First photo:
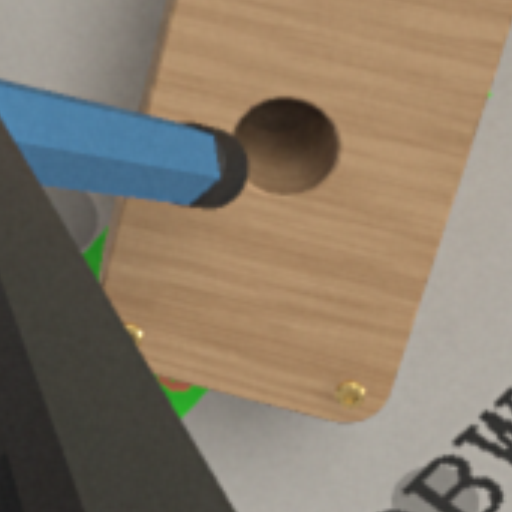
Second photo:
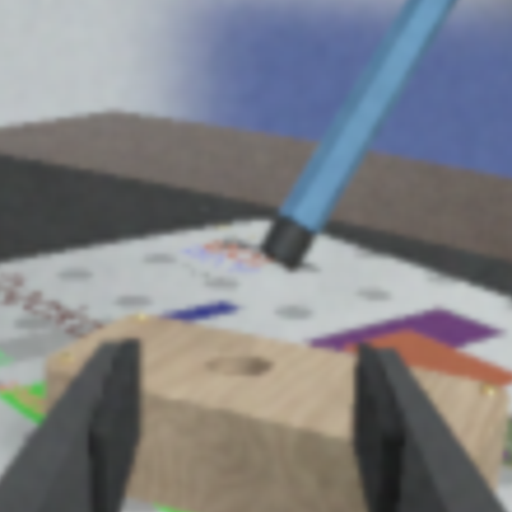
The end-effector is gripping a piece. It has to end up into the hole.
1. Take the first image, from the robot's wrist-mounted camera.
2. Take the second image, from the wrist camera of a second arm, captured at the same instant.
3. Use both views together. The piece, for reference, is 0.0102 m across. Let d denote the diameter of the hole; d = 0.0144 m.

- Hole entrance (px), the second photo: (239, 363)
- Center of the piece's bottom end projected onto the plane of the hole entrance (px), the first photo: (212, 110)
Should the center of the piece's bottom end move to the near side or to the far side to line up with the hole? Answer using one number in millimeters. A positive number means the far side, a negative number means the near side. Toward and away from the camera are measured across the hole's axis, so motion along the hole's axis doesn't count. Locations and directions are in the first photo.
6
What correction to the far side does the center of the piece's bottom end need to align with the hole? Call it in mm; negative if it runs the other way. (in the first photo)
6
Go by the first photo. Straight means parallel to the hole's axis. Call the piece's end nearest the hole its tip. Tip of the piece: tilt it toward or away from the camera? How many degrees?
Toward, 27°
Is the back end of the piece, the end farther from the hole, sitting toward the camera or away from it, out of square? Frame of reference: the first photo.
Toward the camera
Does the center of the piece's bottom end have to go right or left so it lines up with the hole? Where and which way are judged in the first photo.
Right
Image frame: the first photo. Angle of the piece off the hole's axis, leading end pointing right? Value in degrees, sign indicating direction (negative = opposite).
20
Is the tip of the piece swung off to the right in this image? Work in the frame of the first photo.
Yes.
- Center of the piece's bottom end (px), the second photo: (275, 262)
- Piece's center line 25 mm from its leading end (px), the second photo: (332, 166)
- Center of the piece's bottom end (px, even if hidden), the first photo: (212, 168)
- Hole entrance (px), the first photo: (284, 148)
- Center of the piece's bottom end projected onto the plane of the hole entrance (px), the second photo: (270, 351)
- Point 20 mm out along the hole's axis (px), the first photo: (290, 206)
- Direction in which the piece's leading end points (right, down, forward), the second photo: [-0.51, 0.86, 0.10]
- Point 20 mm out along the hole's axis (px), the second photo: (243, 276)
